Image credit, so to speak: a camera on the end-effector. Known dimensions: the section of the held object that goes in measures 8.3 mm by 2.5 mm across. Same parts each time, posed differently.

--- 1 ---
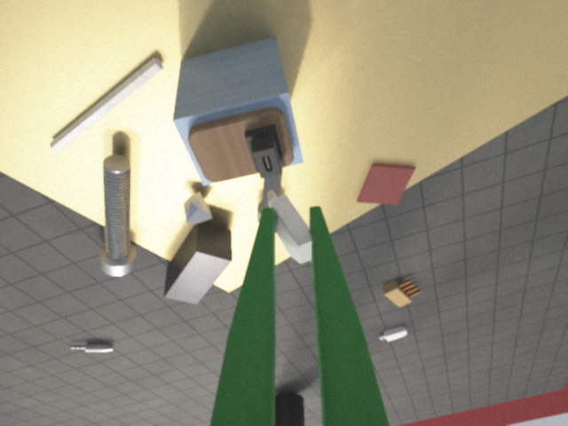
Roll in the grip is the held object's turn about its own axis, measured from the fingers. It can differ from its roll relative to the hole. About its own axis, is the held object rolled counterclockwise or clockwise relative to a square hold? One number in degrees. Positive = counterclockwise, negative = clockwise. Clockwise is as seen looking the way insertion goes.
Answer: 0.8
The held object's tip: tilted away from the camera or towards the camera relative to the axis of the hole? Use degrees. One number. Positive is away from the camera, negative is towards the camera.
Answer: 2.3
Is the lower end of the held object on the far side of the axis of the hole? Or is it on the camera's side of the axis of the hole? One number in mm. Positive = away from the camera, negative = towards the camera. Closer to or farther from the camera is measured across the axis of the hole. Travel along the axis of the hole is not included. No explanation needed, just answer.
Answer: -2
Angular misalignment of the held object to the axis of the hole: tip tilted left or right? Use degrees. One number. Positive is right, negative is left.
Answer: -18.1
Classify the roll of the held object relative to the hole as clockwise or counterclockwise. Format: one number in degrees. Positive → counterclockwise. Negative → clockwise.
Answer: -9.4

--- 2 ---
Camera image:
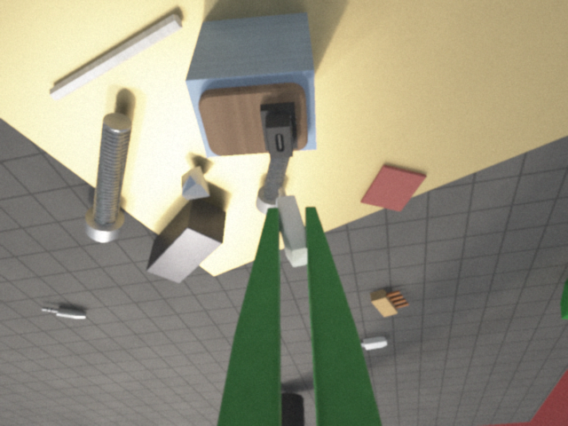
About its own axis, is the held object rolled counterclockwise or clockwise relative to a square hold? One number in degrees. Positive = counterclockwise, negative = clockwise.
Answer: 0.0
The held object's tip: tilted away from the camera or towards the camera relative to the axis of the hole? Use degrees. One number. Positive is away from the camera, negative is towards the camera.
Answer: -0.1
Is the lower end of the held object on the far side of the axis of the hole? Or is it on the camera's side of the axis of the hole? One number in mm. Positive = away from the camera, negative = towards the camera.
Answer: 10
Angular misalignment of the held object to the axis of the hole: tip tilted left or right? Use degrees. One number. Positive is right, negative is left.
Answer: -10.6
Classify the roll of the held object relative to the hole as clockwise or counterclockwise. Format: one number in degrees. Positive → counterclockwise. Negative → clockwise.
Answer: -2.7

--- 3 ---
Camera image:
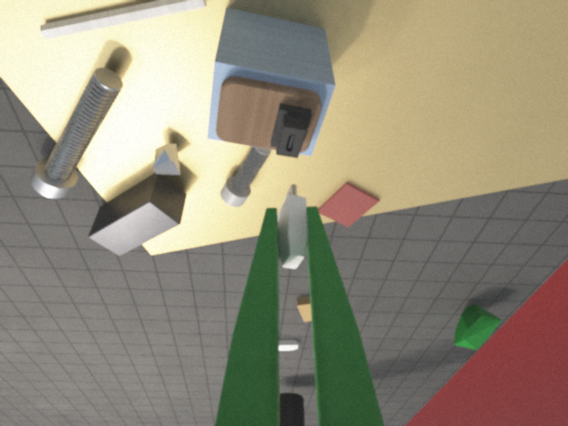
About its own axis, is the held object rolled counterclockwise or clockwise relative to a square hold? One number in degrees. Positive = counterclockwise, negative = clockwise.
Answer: -19.0
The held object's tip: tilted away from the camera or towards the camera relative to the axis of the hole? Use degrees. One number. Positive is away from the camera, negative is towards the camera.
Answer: -8.8
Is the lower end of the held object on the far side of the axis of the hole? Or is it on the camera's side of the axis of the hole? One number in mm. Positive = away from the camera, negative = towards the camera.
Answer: 1
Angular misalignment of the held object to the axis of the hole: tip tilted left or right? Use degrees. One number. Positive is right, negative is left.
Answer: 0.4
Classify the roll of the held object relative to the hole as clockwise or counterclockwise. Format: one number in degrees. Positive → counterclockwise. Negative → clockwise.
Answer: -4.6

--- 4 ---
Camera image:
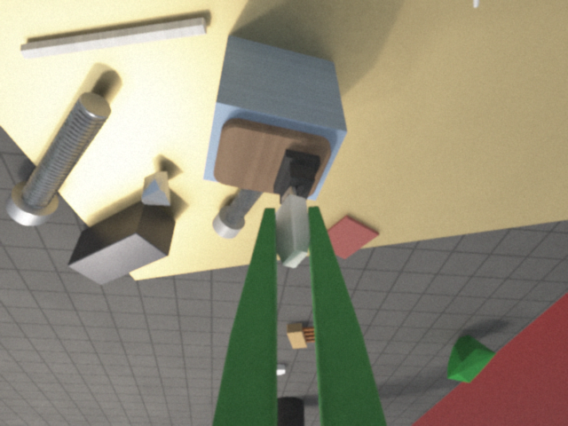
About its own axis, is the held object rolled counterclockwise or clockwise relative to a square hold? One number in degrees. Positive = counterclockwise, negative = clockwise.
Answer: -29.0
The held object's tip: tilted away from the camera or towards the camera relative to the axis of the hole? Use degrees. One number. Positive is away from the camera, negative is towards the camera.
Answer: -2.0
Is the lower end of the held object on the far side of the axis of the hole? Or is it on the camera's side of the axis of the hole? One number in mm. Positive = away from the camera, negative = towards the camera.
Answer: 0
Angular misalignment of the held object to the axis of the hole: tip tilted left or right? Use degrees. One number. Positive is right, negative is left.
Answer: -3.1
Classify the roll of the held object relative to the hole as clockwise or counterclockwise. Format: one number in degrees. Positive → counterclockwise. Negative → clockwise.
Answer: -11.7

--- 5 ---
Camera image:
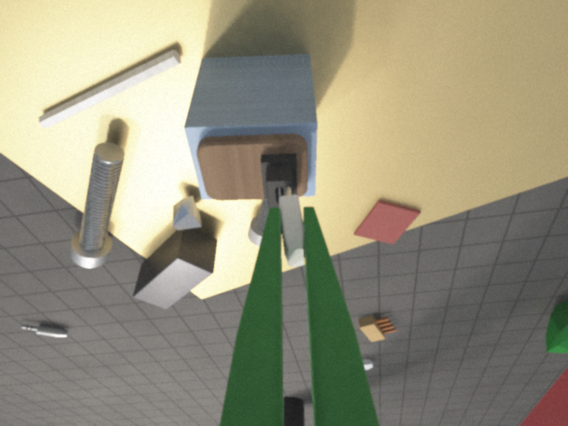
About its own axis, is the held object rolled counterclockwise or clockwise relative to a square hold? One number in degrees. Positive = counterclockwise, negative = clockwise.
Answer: 0.0
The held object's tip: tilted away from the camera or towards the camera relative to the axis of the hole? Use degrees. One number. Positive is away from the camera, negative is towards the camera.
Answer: 0.2
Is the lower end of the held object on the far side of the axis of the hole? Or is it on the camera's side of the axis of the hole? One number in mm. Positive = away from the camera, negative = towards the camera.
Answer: -1
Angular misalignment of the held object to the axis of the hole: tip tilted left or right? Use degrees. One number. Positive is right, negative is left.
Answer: -4.3
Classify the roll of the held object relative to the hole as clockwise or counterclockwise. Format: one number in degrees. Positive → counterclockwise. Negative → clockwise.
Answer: 0.0

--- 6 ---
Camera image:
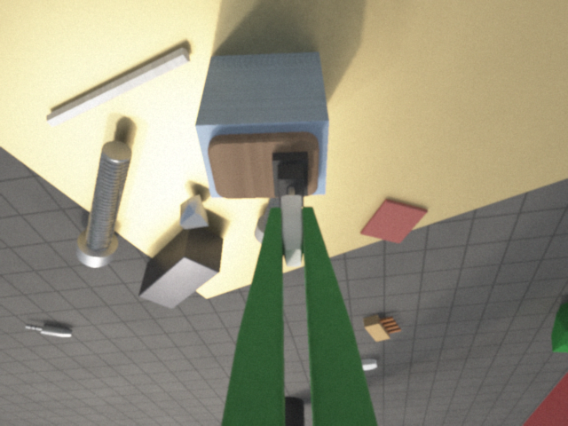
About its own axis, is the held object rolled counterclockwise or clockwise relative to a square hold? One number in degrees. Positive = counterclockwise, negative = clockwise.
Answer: 0.0
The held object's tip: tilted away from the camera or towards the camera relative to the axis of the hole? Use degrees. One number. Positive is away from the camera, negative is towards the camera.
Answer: 0.0
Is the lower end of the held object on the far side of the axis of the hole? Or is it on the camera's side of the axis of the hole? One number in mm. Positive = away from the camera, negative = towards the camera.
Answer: 0
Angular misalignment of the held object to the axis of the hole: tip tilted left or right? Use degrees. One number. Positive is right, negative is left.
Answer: 0.0
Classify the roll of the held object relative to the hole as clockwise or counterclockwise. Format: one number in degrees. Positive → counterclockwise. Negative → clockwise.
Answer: 0.0

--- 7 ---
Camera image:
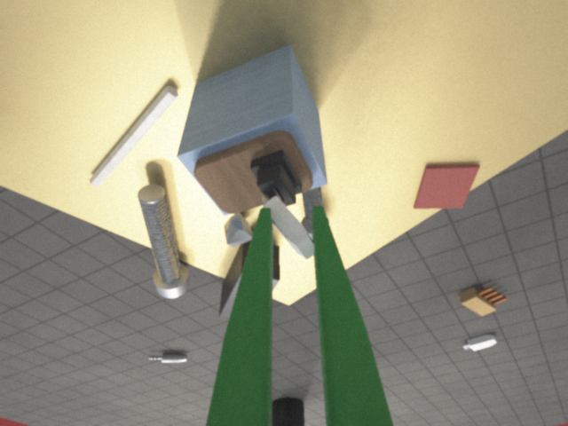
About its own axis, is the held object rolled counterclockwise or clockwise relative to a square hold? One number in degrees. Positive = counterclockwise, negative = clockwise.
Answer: 24.3
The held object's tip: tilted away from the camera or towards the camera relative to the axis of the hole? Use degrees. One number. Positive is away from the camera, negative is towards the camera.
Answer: 10.8
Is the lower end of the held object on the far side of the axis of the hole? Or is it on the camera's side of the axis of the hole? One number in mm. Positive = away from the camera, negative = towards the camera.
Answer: 2
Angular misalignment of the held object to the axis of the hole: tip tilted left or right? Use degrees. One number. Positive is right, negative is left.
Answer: -27.0
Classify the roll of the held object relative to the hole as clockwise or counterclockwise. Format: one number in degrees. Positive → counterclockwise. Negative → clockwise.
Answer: 1.0
